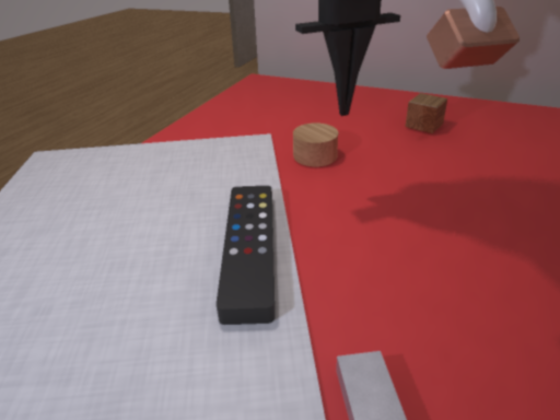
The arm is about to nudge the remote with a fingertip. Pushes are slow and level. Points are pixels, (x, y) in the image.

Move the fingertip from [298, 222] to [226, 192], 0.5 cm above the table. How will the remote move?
It slides, and turns counterclockwise by about 25° (seen from above).

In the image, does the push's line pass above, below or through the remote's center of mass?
Above it

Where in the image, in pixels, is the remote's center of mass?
[249, 242]

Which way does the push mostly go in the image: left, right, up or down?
left
